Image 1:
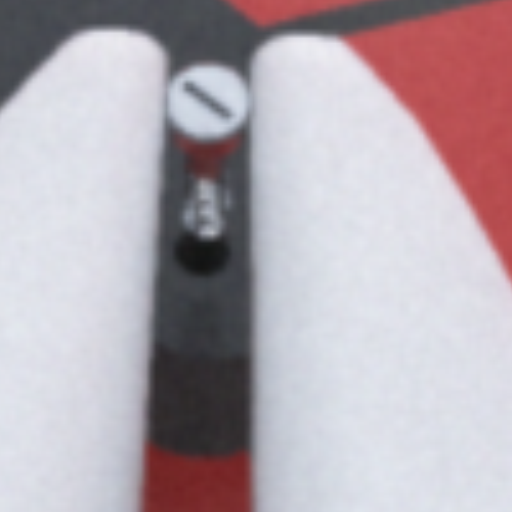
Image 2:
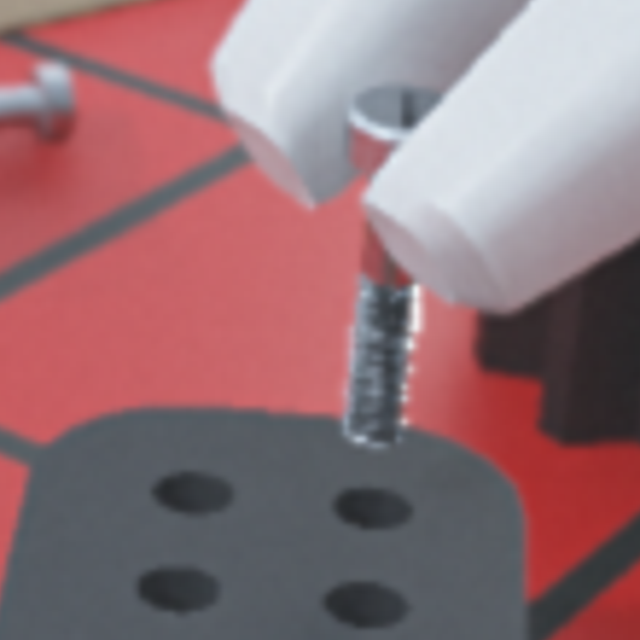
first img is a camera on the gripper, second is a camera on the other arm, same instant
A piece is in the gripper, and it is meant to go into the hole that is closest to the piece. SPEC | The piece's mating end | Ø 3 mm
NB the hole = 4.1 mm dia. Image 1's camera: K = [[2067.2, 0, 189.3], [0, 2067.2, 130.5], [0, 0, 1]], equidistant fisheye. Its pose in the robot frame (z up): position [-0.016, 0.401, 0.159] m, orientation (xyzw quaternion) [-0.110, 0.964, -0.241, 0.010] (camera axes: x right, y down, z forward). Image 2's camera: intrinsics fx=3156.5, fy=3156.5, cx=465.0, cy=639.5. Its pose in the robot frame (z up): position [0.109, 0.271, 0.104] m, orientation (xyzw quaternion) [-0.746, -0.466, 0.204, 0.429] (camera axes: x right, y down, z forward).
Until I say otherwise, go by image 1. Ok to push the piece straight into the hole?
Yes. It's lined up and straight, so slide it straight in.
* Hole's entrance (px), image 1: (202, 251)
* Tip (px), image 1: (205, 219)
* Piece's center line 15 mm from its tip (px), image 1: (207, 118)
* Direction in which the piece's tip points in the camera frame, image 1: [0.00, 0.47, 0.88]
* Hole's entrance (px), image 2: (372, 508)
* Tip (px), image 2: (372, 431)
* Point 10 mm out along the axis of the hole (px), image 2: (388, 330)
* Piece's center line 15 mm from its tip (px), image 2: (403, 155)
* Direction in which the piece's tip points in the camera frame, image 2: [-0.11, 0.82, 0.57]
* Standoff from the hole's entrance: 4.5 mm
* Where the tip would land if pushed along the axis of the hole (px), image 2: (365, 510)
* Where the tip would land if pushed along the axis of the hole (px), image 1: (202, 245)
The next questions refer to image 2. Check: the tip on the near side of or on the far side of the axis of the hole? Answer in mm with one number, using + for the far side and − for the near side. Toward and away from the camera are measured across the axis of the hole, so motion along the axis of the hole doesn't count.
-0.3
